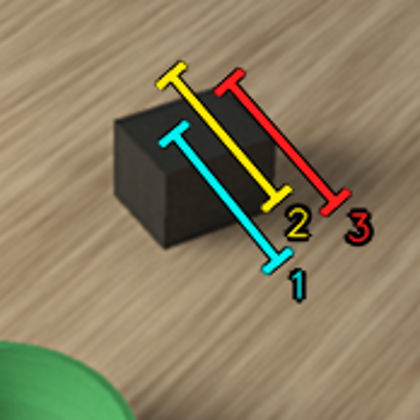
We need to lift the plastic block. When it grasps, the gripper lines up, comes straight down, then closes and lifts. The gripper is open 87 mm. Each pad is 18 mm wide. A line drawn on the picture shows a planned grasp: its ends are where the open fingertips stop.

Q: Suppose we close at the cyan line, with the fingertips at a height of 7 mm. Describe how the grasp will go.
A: It's held firmly, and lifts cleanly.
